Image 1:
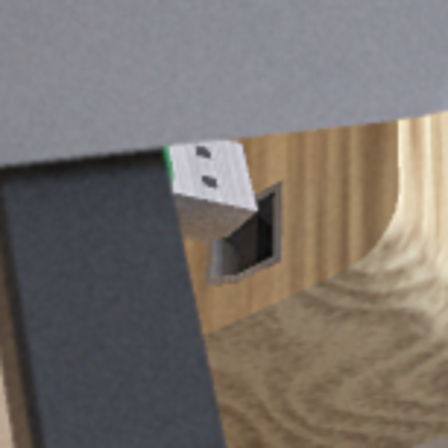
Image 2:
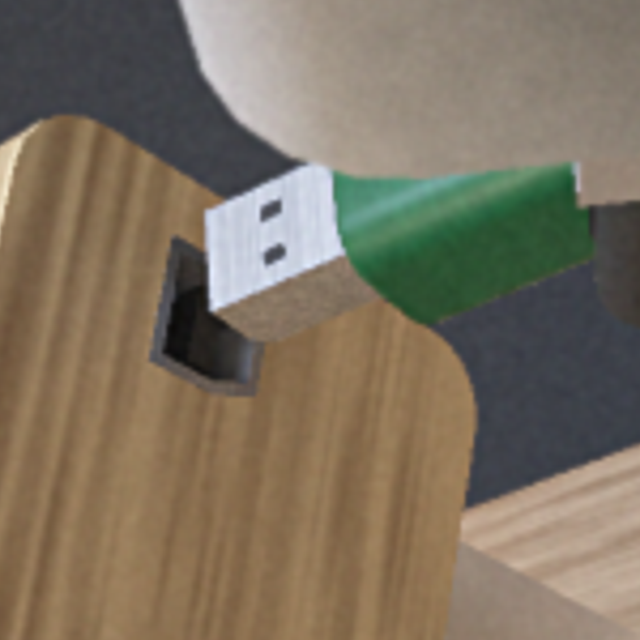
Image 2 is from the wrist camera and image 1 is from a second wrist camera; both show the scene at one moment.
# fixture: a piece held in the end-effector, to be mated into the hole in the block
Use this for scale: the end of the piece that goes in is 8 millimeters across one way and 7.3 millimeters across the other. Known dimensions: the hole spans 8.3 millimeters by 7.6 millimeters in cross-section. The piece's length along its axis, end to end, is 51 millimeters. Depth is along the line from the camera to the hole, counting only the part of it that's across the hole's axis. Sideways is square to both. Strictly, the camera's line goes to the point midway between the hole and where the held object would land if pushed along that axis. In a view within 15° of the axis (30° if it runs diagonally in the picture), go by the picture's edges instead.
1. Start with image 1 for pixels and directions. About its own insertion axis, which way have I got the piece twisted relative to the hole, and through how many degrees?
Counterclockwise, through 5 degrees.
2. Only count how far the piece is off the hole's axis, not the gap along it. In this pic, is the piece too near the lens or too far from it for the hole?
Too near
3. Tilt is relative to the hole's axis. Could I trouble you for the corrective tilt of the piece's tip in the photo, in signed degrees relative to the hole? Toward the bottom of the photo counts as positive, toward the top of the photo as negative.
+19°
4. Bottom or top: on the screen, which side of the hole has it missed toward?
top
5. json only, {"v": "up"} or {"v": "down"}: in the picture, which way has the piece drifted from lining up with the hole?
{"v": "up"}
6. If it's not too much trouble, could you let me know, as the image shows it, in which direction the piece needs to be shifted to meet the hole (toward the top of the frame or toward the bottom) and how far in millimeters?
Toward the bottom of the frame, 2.1 mm
